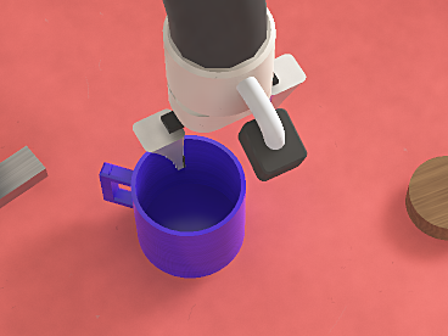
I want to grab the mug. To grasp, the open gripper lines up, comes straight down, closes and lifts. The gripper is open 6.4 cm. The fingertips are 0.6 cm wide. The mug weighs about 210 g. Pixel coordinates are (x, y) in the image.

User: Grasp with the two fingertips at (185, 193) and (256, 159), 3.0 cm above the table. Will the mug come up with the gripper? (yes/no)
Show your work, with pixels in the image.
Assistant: Way in: clear.
The fingers overlap it by 4.6 cm from their tips.
Width at the pads: 0.6 cm
Once gripped, the pads press on it head-on.
Weight: about 210 g
Center of mass: (183, 209), 4.4 cm horizontally from the middle of where it's gripped
The pads can hold that.
Answer: yes
